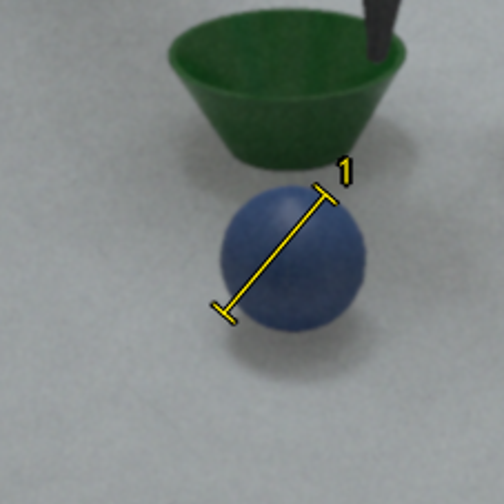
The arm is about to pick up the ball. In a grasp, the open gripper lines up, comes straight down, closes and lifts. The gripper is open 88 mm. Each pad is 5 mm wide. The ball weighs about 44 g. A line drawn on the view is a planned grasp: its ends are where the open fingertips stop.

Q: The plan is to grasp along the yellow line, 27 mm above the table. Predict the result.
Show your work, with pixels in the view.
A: Open fingertips: [223, 313] and [325, 194]
Way in: clear.
The fingers overlap it by 24 mm from their tips.
Width at the pads: 50 mm
Once gripped, the pads press on it about 20° from head-on.
Weight: about 44 g
Center of mass: [293, 259], 7 mm horizontally from the middle of where it's gripped
The pads can hold that.
Answer: It's held firmly, and lifts cleanly.
